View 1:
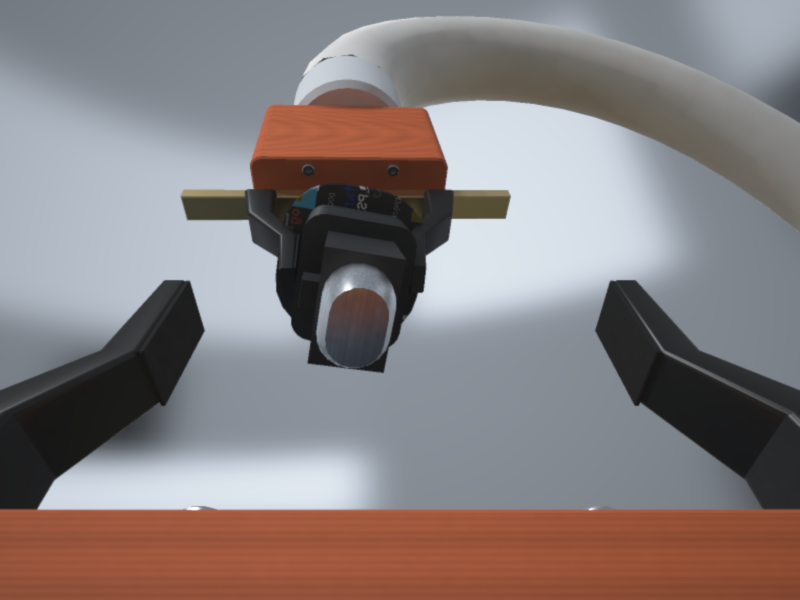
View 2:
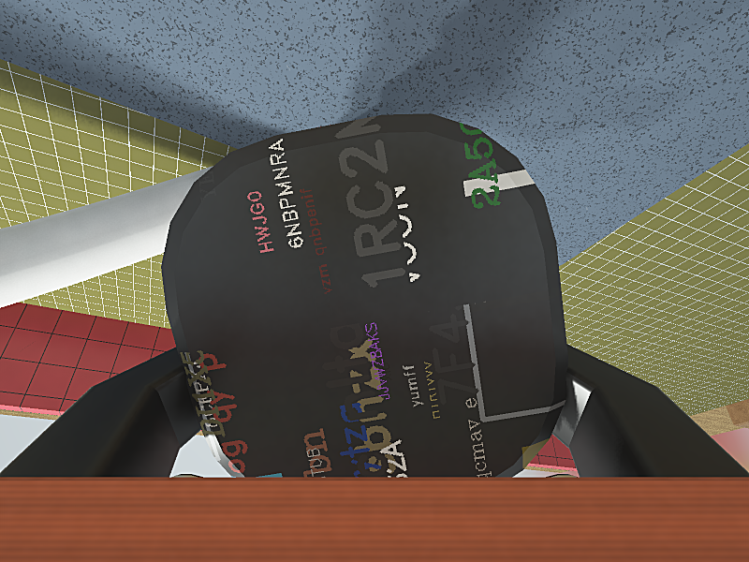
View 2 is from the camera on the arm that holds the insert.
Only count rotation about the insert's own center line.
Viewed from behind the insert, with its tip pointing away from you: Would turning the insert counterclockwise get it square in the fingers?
no
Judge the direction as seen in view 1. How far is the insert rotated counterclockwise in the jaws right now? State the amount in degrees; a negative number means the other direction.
-10
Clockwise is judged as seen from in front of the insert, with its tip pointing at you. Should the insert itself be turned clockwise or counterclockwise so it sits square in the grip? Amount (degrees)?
10° counterclockwise
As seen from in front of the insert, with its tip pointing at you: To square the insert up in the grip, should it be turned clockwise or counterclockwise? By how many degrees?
10° counterclockwise
